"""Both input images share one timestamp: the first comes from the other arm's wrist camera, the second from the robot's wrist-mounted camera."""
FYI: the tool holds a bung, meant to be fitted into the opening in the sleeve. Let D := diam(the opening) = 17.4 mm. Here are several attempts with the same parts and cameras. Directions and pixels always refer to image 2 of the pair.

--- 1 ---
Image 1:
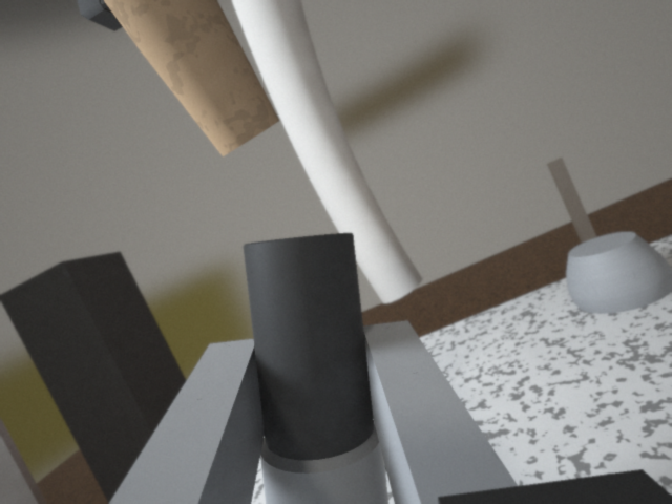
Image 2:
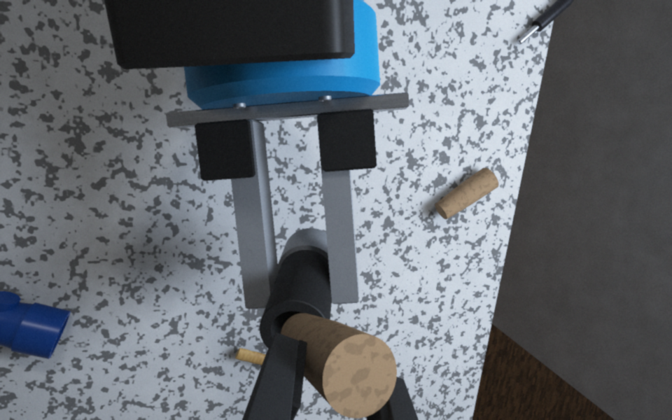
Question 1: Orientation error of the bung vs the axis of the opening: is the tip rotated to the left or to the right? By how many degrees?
Left, 18°
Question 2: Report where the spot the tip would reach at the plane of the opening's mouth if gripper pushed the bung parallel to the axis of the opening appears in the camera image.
[308, 301]
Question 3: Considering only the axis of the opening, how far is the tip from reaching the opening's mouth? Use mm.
21.1 mm

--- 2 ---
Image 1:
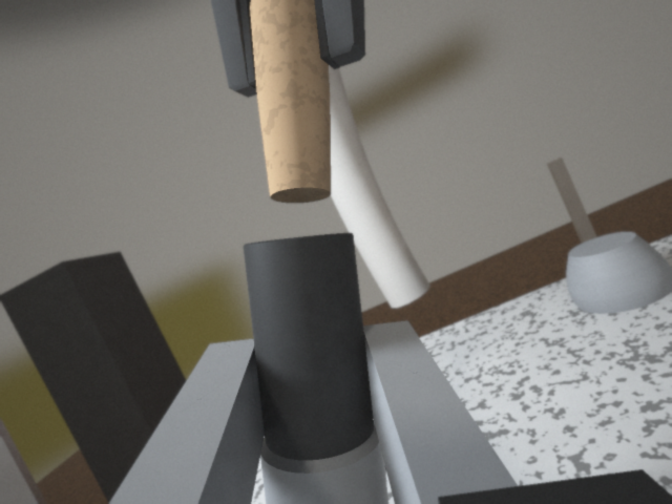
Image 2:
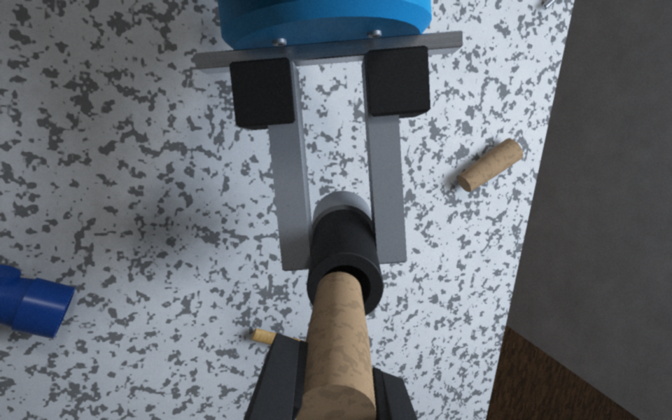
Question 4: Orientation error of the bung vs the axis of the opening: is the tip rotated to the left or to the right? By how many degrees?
Right, 2°
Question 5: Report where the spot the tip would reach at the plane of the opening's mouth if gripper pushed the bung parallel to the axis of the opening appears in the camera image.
[338, 276]
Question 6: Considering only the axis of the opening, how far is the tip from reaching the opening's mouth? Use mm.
9.4 mm
